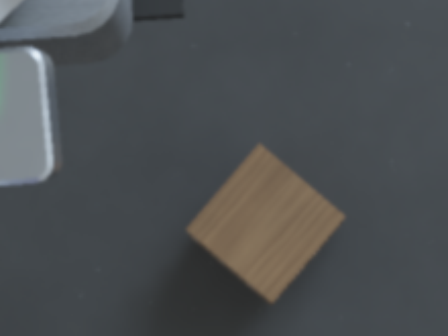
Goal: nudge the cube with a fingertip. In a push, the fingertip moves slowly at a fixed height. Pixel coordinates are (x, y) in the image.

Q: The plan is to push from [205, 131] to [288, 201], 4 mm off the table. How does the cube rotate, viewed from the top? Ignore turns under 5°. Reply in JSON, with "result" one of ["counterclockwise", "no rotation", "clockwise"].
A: {"result": "clockwise"}
